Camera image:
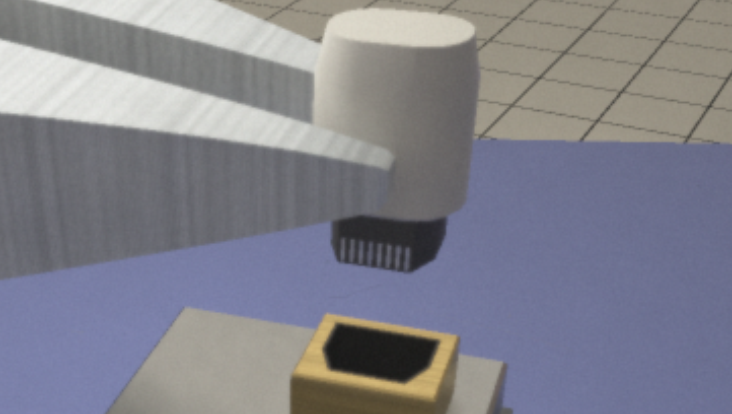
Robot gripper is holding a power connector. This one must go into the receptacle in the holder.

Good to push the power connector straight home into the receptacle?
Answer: Yes. It's lined up and straight, so slide it straight in.
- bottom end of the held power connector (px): (384, 249)
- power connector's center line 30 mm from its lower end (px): (399, 42)
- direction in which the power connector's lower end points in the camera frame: [0.03, 0.82, 0.57]
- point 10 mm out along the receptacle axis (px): (381, 295)
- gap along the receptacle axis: 17.6 mm
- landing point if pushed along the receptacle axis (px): (376, 353)
